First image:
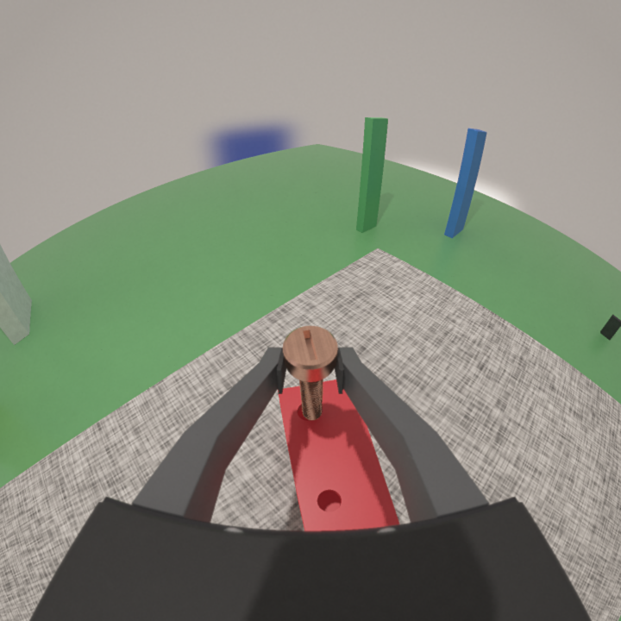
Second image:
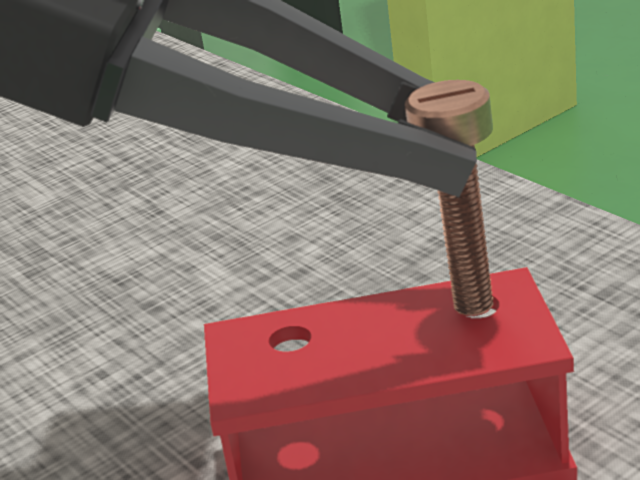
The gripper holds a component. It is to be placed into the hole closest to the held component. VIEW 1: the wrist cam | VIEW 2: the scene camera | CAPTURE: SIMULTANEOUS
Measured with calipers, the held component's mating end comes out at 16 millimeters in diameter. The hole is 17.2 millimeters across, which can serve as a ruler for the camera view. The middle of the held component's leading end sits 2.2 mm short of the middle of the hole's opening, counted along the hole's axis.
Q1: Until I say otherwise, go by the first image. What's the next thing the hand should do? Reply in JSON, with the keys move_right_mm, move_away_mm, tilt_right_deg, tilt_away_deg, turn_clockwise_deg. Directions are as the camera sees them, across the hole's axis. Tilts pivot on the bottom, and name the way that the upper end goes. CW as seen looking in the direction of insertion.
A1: {"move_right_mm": -3.8, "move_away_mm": 1.5, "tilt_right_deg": 1, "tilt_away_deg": 2, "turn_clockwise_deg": 0}
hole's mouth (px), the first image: [307, 411]
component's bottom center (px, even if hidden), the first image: [312, 411]
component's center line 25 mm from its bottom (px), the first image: [311, 398]
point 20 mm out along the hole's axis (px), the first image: [307, 399]
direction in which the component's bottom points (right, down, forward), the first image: [0.02, 0.69, 0.72]
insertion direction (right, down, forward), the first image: [0.00, 0.72, 0.69]
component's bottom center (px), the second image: [473, 306]
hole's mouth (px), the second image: [477, 305]
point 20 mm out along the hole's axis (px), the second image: [474, 262]
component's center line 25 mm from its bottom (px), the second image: [466, 251]
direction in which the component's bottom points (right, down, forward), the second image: [0.17, 0.86, 0.49]
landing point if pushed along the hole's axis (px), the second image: [474, 310]
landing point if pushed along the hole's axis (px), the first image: [312, 412]

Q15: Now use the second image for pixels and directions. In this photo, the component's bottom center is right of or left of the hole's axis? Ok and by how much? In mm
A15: 2 mm left

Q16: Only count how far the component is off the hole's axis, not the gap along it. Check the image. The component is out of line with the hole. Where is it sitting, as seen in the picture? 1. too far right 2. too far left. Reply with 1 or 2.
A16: 2
